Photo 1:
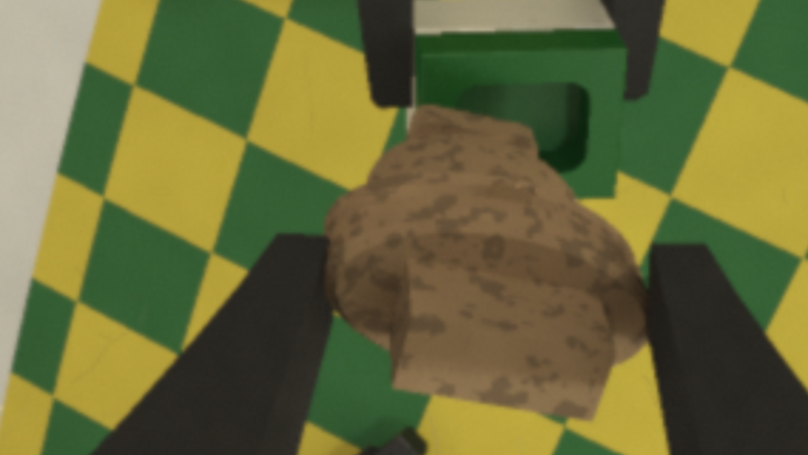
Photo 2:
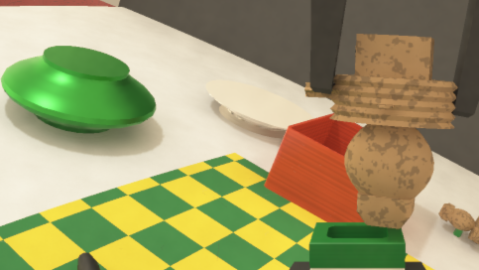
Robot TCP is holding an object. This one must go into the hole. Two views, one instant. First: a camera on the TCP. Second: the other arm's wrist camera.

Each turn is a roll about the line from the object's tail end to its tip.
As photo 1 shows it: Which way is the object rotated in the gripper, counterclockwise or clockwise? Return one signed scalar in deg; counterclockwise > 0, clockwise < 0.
-14

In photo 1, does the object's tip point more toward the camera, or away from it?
Away
